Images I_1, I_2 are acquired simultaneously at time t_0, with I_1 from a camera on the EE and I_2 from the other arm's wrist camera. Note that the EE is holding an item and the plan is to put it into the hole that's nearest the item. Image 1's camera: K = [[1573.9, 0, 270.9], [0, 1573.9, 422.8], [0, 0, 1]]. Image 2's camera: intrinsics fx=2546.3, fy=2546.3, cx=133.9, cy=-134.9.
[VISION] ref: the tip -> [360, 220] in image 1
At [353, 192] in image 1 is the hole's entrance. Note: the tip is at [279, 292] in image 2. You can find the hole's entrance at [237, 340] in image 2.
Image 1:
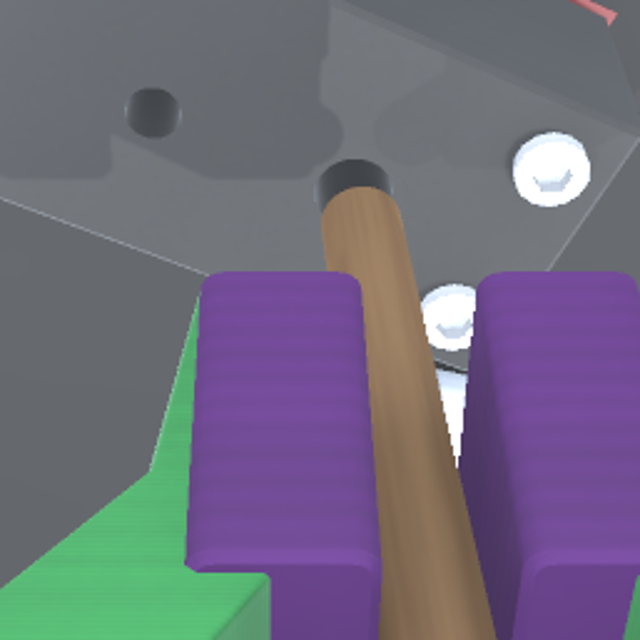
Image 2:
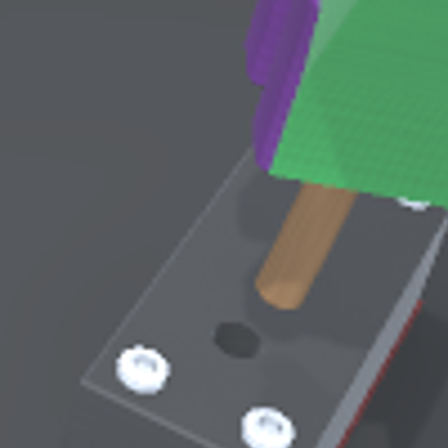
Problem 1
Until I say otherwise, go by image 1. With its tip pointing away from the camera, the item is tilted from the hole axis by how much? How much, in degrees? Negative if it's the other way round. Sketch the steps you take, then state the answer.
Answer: Tip at [360, 220]
30 mm back along its center line: [404, 462]
If it were straight, that would be at [381, 494]
The difference has a component of 28.8 px toward the camera
At about 12.2 px/mm, that's 28.8 / 12.2 = 2.4 mm
Its back end leans asin(2.4 / 30) = 5° that way, so its tip points away from the camera
Answer: 5
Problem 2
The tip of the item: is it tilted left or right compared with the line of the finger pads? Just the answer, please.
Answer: Left
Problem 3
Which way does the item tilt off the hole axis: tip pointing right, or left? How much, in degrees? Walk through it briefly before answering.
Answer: Tip at [360, 220]
30 mm back along its center line: [404, 462]
If it were straight, that would be at [381, 494]
The difference has a component of 24.9 px right
At about 16.66 px/mm, that's 24.9 / 16.66 = 1.5 mm
Its back end leans asin(1.5 / 30) = 3° that way, so its tip points left
Answer: Left, 3 deg
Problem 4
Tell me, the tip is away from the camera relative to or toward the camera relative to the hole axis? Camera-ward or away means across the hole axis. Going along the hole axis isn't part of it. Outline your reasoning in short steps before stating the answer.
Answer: Image 1: tip at [360, 220], hole at [353, 192]
Image 2: tip at [279, 292], hole at [237, 340]
Let g be the gap along the axis, d the offset away from image 1's camera, and s the offset to the right in image 1
s ≈ 0.4 mm
In image 1 it looks 2.1 mm out along the axis: 0.54 g + 0.84 d = 2.1
In image 2 it looks 6.9 mm out along the axis: 0.77 g - 0.23 d - 0.59 s = 6.9
Solving: g = 8.4 mm, d = -2.9 mm
Answer: Toward
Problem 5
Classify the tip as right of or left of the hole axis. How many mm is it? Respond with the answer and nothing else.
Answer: Right, 0.4 mm
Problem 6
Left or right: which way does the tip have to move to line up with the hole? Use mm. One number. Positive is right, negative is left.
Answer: -0.4
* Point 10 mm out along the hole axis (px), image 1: [359, 264]
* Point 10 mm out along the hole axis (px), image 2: [259, 277]
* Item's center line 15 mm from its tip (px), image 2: [324, 200]
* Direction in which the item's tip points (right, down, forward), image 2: [-0.32, 0.79, 0.53]
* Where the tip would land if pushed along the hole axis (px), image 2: [260, 344]
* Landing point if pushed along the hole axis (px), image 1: [356, 161]
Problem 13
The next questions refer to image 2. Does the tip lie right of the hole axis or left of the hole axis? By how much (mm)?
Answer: Right, 2.8 mm
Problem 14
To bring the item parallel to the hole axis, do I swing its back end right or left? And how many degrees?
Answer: Left, 5 deg
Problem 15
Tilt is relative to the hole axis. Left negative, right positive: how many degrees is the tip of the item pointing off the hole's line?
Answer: -5°
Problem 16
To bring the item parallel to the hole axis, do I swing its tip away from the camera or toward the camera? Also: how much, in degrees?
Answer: Toward, 1 deg
